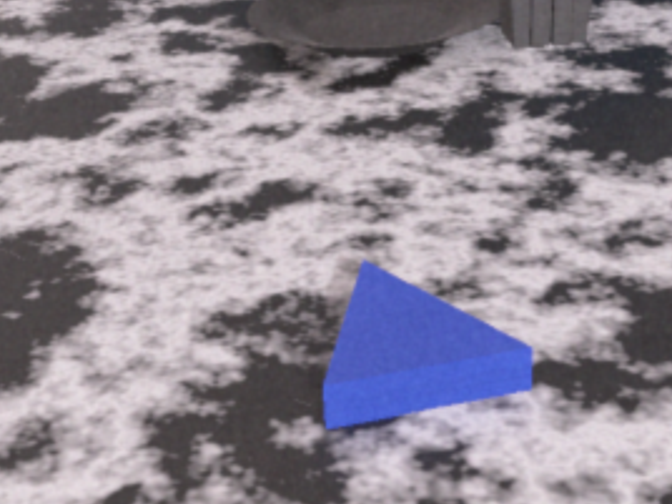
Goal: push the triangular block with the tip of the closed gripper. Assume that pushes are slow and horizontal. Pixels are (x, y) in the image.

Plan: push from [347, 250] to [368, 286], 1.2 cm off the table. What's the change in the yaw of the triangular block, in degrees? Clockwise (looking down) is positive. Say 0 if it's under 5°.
0
